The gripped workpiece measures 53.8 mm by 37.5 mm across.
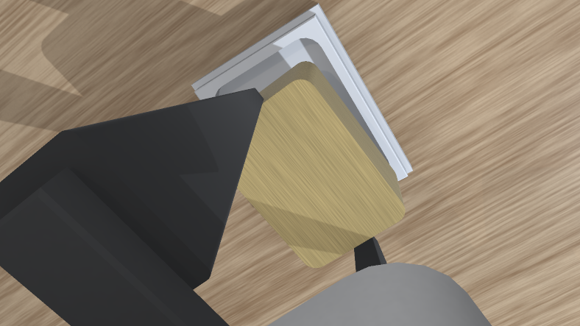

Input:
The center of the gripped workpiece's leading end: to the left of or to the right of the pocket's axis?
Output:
right

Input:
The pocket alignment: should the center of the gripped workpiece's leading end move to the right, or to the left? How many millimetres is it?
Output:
left, 3.7 mm

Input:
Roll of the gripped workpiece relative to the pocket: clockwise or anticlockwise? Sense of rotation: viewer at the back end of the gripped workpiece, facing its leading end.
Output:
anticlockwise

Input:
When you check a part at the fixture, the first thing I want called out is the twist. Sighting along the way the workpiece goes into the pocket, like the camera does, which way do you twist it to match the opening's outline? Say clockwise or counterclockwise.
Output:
clockwise

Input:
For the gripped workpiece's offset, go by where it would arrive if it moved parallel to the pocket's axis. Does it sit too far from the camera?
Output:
Yes.

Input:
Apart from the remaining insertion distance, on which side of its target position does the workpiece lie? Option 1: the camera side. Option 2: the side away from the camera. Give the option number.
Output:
2

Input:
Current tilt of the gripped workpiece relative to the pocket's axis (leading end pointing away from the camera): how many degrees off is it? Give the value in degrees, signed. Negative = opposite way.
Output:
-1

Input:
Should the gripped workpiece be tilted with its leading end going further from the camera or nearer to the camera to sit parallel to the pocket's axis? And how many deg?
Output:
further, 1°
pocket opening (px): (304, 135)
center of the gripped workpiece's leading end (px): (312, 152)
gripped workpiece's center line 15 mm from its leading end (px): (310, 170)
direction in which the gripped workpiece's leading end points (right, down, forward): [0.03, -0.42, 0.90]
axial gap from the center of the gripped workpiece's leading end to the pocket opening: 4.3 mm
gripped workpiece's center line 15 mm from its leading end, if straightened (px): (310, 169)
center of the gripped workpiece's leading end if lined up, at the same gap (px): (303, 139)
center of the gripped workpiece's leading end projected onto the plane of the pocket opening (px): (313, 147)
